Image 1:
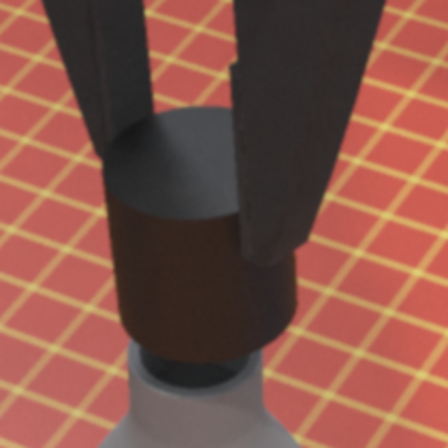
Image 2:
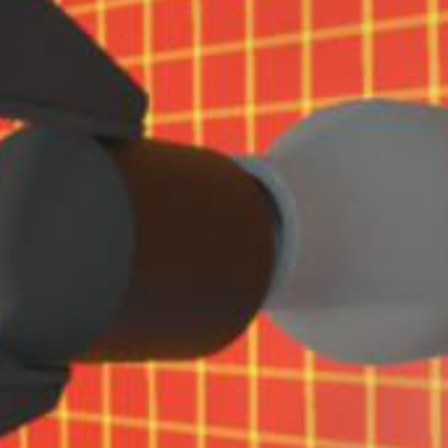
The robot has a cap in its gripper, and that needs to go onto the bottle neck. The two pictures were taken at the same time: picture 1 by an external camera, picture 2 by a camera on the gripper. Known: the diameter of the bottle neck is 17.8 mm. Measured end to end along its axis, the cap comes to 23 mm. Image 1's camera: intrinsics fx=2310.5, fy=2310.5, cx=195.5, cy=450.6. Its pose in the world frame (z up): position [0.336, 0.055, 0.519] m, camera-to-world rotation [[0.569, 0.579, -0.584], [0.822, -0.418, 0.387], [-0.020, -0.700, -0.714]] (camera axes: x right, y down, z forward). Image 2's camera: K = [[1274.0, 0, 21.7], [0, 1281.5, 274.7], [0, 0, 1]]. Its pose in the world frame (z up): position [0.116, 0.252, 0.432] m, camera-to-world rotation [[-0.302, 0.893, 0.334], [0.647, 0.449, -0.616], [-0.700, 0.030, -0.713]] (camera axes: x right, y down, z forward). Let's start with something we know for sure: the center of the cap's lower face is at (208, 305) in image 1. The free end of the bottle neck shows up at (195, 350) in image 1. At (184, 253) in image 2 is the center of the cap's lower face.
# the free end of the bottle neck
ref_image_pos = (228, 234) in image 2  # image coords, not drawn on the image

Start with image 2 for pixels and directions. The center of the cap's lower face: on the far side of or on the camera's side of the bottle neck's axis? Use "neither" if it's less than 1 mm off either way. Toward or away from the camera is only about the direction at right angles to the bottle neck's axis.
neither
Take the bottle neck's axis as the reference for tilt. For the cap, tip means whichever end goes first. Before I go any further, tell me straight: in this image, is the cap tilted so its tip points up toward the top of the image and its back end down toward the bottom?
No
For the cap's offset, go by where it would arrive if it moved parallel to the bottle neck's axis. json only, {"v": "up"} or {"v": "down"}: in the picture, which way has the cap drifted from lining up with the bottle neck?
{"v": "down"}
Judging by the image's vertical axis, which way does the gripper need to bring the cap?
Up
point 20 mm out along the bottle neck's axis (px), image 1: (191, 232)
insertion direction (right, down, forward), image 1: [0.02, 0.70, 0.71]
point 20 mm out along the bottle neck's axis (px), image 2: (112, 235)
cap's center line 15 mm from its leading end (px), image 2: (92, 247)
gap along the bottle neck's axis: 8.5 mm
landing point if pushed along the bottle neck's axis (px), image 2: (230, 251)
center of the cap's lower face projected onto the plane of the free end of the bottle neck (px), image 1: (209, 353)
